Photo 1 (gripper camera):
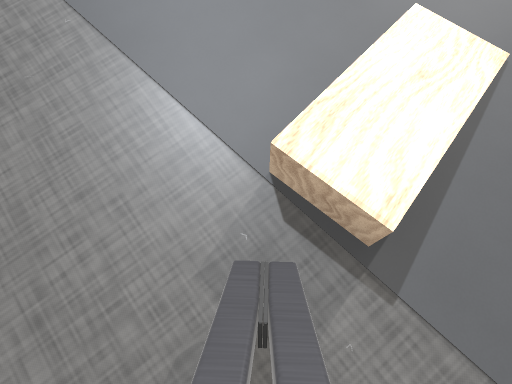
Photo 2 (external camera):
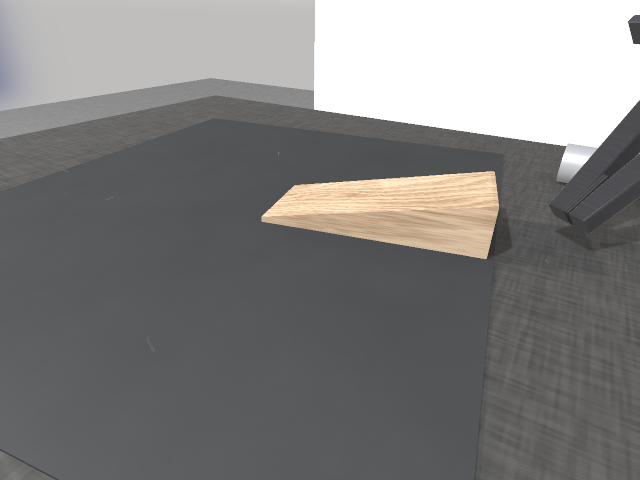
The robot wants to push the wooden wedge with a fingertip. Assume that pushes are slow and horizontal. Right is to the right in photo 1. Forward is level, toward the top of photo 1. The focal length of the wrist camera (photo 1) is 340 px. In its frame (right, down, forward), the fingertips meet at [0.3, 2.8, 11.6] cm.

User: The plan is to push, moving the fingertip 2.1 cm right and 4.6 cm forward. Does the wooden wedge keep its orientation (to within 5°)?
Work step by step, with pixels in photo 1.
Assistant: The push goes from [264, 273] to [318, 152].
In photo 1, it goes mostly up.
The center of mass is at [381, 125]. Projected to the push's height, it's at [386, 116].
The push's line passes left of the center of mass.
Pushing up, left of the center of mass, turns it clockwise.
Answer: No.

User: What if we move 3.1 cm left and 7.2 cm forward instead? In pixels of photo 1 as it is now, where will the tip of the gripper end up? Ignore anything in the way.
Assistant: [188, 96]
